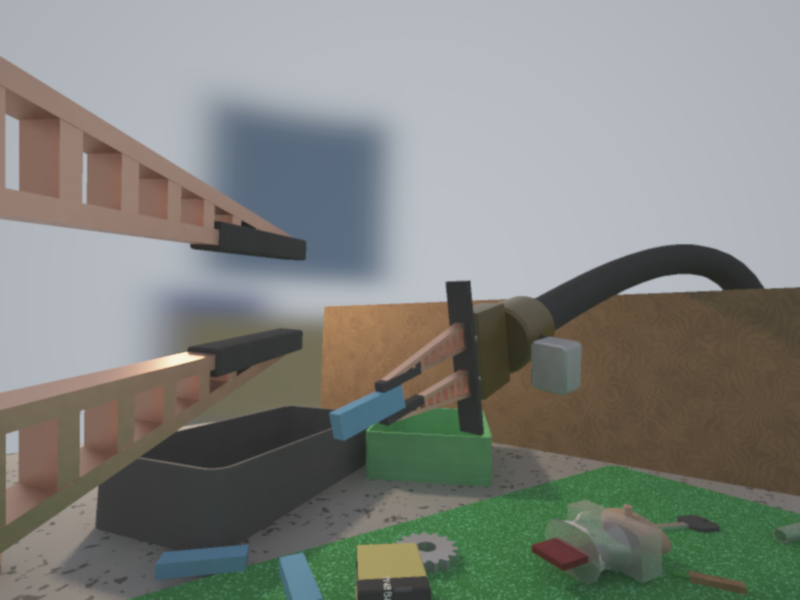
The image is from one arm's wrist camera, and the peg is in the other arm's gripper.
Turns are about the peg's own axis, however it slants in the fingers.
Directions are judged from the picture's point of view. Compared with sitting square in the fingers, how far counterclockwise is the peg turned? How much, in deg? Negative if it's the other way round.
5
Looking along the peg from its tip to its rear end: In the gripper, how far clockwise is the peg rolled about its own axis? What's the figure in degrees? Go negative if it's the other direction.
-5
